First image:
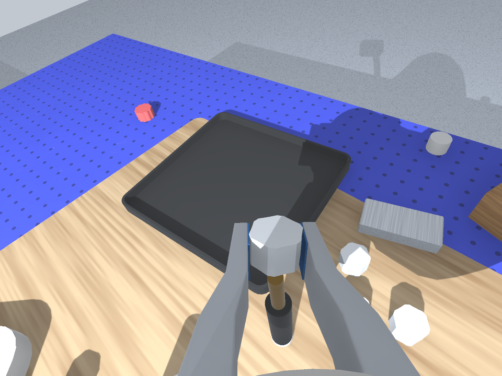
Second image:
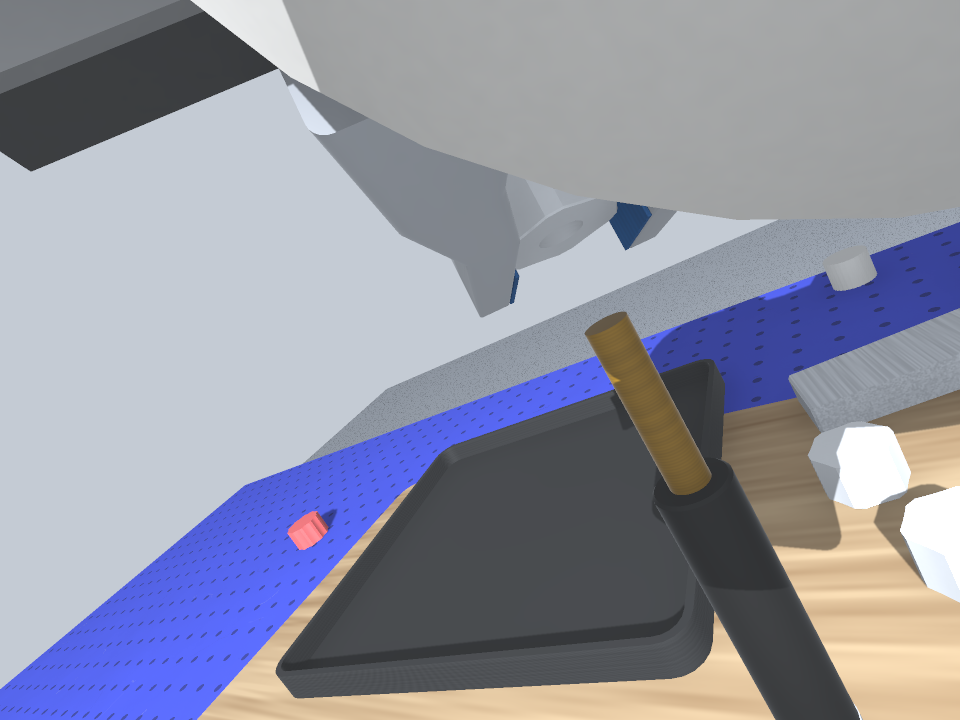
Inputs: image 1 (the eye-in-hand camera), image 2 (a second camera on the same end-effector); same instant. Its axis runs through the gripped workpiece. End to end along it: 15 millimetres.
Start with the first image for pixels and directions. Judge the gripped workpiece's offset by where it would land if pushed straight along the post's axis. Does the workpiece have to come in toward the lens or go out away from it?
in
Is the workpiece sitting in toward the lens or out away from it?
out
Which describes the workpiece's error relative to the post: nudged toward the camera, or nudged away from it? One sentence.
It's nudged away from the camera.
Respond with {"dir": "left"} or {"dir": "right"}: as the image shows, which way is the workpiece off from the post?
{"dir": "right"}
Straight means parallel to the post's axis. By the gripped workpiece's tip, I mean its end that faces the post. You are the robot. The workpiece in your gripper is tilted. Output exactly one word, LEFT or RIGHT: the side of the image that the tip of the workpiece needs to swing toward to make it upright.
RIGHT
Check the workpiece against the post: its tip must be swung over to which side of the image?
Right
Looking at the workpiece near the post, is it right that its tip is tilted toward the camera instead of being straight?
Yes
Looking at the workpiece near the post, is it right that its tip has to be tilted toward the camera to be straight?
No
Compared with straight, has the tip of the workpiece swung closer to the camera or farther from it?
closer
